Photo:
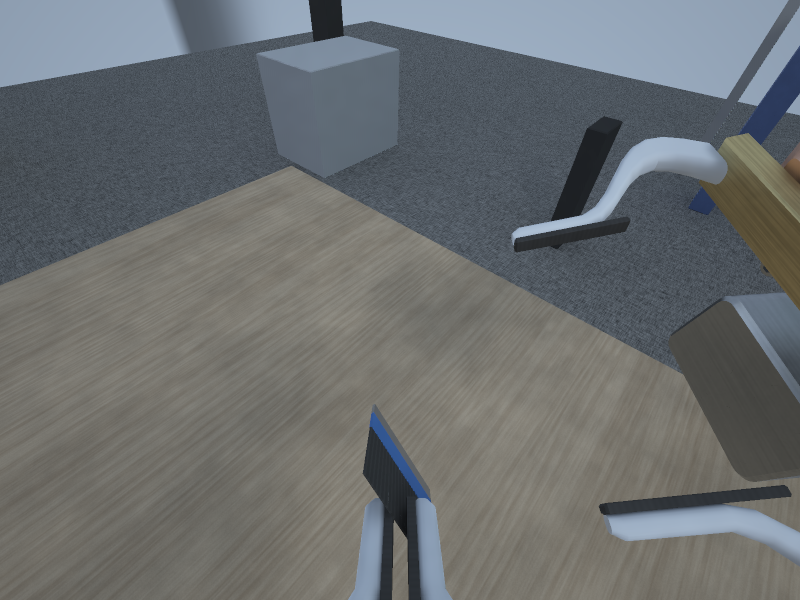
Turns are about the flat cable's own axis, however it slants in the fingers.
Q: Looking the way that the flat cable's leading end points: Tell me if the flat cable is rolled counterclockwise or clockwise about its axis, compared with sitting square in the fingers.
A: counterclockwise

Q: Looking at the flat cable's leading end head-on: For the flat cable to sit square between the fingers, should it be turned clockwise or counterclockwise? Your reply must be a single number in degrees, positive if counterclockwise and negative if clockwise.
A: 30

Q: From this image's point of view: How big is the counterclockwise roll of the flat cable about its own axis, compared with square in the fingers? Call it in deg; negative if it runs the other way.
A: 30

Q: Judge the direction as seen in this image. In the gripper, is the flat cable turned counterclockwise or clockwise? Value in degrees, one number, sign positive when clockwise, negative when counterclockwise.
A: -30
